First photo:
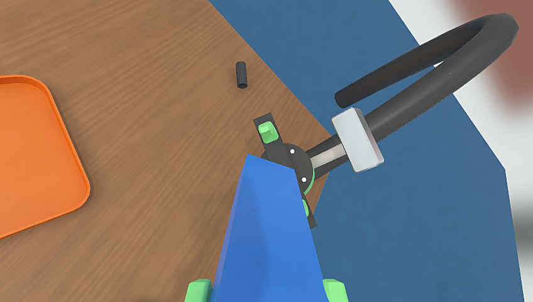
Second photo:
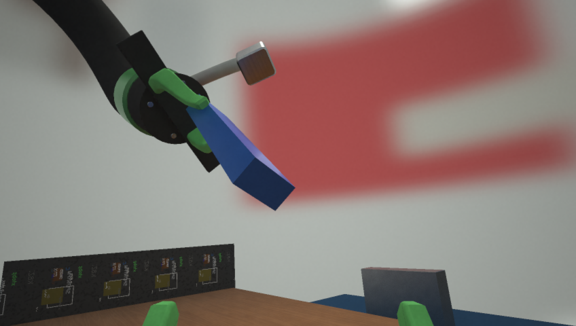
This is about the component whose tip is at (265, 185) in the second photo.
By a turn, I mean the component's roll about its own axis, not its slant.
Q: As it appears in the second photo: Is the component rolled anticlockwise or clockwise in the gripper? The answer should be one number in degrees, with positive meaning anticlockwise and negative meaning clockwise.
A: 20

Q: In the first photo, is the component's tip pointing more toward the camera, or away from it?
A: Away
